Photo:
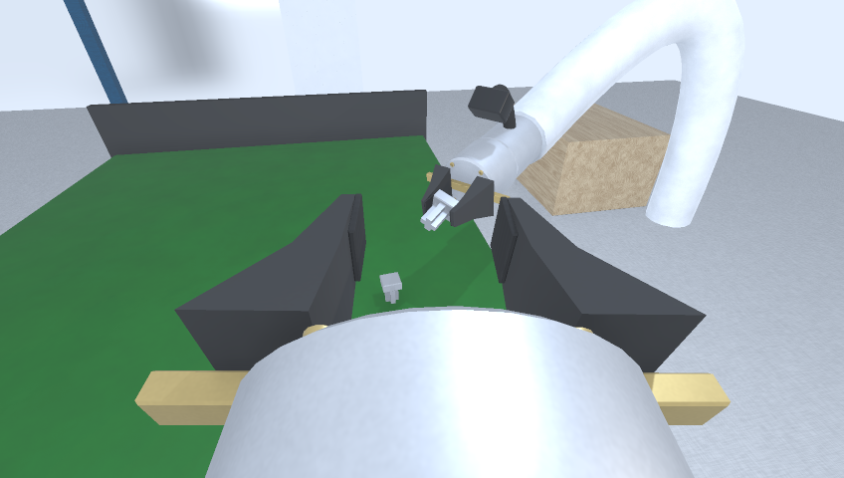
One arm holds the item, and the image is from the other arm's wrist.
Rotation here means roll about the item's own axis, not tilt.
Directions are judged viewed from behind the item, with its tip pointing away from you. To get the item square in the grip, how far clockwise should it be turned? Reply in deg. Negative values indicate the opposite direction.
20
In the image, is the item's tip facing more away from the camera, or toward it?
Toward
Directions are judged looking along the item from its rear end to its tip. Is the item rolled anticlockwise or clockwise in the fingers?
Anticlockwise
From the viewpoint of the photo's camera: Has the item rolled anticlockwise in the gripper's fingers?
No
